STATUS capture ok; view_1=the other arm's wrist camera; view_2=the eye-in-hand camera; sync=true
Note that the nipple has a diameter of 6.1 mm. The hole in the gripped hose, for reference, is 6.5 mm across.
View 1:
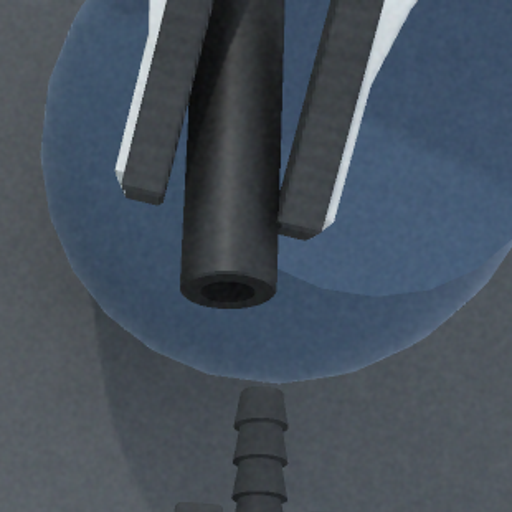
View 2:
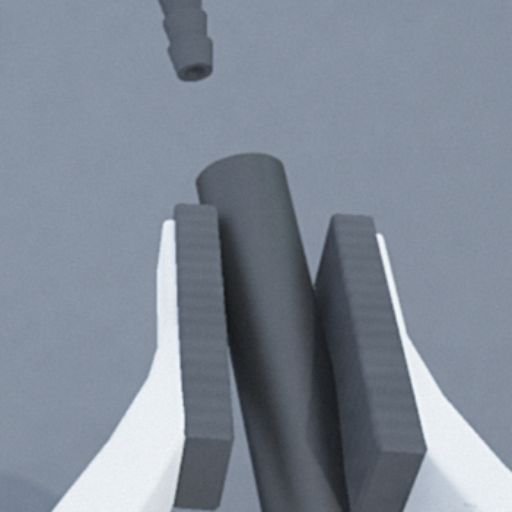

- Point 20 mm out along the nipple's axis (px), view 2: (222, 211)
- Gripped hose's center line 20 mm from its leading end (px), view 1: (233, 140)
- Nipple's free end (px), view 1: (261, 393)
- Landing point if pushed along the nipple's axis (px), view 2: (220, 82)

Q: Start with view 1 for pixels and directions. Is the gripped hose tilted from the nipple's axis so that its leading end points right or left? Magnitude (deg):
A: 0°
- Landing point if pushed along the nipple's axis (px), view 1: (224, 400)
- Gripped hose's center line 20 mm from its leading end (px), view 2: (271, 319)
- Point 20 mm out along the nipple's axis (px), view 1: (265, 235)

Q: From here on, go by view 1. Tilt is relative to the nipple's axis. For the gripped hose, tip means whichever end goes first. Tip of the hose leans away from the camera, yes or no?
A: Yes

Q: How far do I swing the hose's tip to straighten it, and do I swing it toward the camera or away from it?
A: 3°, toward the camera

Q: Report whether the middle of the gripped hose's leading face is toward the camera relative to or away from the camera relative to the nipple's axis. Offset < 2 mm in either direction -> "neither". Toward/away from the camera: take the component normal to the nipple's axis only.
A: Away

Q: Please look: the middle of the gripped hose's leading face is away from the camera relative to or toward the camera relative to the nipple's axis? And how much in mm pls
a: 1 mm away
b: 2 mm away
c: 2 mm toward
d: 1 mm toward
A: b
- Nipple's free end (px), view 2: (195, 72)
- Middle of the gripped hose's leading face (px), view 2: (239, 174)
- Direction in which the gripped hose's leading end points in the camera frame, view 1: [-0.08, 0.96, -0.25]

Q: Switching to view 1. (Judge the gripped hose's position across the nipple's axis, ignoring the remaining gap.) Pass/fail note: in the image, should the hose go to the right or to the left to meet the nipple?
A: To the right

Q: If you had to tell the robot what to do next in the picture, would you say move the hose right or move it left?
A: I'd say move it right.
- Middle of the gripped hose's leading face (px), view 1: (227, 292)
